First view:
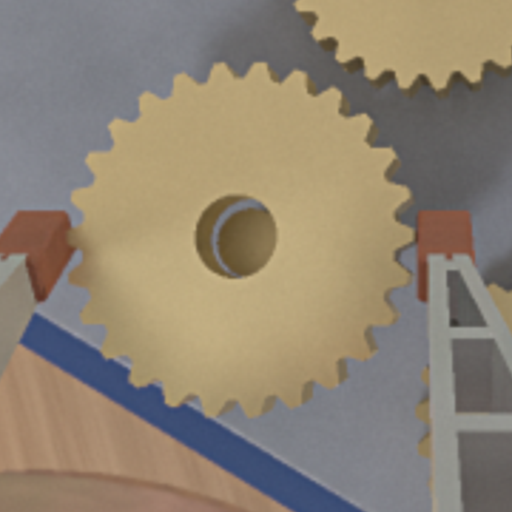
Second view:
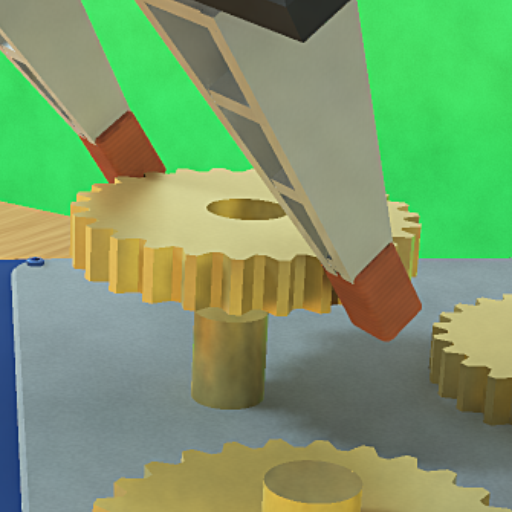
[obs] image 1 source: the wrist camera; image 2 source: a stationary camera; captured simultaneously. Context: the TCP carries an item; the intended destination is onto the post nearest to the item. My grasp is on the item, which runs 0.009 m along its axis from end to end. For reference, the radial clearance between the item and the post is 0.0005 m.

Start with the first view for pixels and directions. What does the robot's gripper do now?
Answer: Shift the item 1 mm toward the bottom of the picture and 3 mm further from the camera. Then slide it straight on.
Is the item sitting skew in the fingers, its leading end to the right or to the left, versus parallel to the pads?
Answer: Right
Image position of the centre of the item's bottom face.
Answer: [250, 239]
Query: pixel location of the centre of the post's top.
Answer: [250, 242]
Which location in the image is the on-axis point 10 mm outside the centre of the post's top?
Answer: [235, 239]
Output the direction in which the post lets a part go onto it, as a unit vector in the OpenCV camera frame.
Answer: [0.10, 0.11, 0.99]
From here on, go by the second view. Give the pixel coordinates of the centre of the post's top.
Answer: [231, 310]
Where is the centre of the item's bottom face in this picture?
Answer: [245, 258]
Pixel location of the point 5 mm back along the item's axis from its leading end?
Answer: [246, 232]
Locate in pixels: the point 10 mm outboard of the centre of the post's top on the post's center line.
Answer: [234, 257]
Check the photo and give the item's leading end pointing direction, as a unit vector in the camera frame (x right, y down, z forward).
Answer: [-0.07, 0.95, 0.29]
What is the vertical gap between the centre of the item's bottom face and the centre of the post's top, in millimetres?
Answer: 11
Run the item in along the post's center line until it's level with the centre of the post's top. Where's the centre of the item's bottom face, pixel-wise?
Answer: [242, 315]
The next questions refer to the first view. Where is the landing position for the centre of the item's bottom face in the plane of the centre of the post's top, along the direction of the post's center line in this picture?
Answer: [266, 242]
